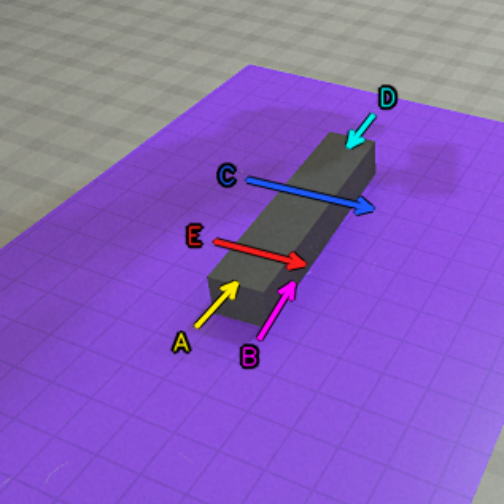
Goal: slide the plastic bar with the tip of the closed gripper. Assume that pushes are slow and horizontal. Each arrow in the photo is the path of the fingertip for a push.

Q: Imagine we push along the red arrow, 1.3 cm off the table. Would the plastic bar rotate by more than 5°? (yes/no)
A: yes
